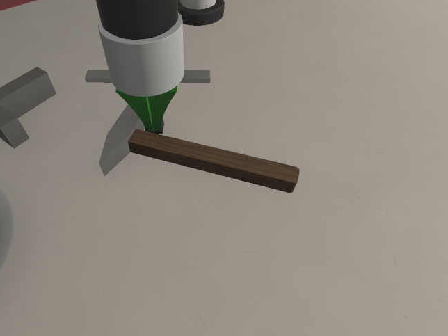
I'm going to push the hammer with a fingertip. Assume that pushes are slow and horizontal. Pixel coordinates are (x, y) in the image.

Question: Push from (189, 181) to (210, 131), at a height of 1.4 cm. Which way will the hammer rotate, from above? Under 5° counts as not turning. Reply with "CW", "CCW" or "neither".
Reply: CCW
